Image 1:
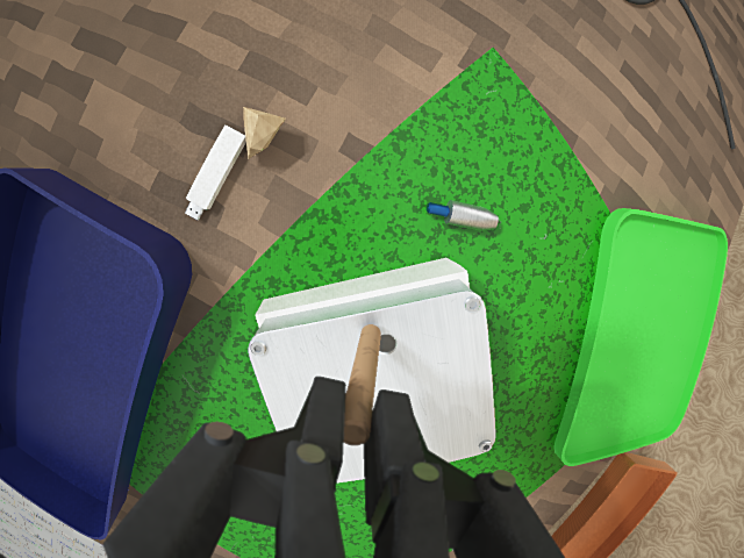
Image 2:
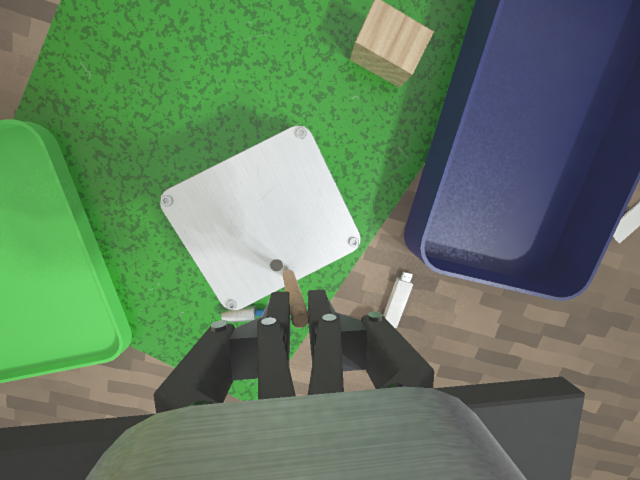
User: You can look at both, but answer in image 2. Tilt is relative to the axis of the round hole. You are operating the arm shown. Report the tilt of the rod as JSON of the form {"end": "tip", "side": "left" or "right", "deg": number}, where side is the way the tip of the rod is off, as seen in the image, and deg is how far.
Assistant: {"end": "tip", "side": "left", "deg": 5.4}
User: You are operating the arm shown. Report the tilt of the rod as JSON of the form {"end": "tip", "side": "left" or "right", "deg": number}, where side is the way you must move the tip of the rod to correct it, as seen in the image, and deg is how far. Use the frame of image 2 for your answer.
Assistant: {"end": "tip", "side": "right", "deg": 5.4}
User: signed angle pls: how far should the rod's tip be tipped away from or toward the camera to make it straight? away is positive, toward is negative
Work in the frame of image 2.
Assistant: -2.3°
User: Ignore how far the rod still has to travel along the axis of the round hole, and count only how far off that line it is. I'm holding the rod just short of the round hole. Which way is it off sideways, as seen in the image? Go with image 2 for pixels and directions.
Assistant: Right.
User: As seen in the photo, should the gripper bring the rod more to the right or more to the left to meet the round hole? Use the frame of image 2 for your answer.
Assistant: It should bring it more to the left.
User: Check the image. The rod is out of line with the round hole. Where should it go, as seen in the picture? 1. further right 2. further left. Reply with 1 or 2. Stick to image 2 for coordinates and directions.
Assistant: 2
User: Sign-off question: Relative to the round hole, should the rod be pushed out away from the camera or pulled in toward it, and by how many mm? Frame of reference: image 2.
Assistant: In toward the camera, 3.6 mm
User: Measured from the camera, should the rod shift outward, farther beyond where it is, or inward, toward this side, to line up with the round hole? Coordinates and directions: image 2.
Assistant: Inward
